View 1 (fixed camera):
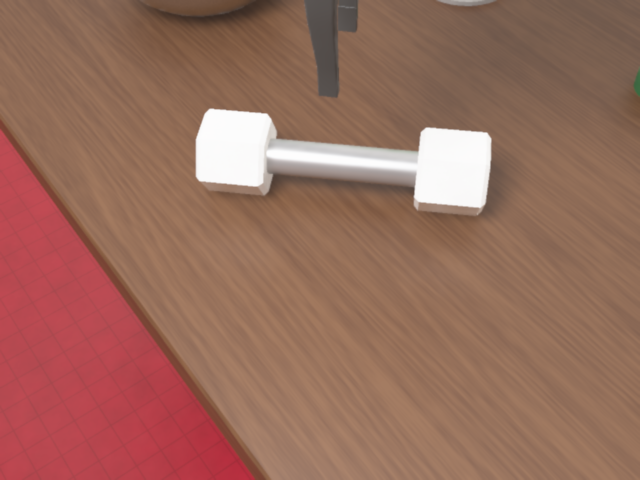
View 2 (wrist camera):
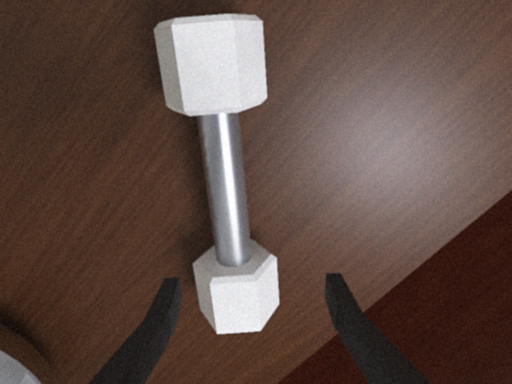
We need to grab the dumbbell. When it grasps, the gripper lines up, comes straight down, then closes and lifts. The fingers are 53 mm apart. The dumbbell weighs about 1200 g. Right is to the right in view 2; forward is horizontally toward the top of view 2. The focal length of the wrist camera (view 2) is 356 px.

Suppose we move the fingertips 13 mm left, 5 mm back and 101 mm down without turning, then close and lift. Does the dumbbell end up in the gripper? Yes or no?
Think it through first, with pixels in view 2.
Open fingertips: (188, 194) and (272, 192)
Their height above the table: 22 mm
Way in: clear.
The fingers overlap it by 14 mm from their tips.
Width at the pads: 24 mm
Once gripped, the pads press on it head-on.
Weight: about 1200 g
Center of mass: (226, 188), 5 mm horizontally from the middle of where it's gripped
The pads can hold that.
Answer: Yes

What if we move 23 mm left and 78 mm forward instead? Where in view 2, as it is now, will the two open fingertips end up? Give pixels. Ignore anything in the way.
(75, 63) and (264, 60)

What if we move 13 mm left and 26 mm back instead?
(153, 343) and (288, 339)

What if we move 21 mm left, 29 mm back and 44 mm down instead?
(159, 281) and (263, 278)

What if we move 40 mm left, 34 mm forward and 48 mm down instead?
(103, 161) and (220, 158)

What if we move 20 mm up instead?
(170, 328) and (337, 323)

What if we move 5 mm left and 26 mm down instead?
(179, 250) and (300, 247)

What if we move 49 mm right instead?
(313, 288) and (456, 284)
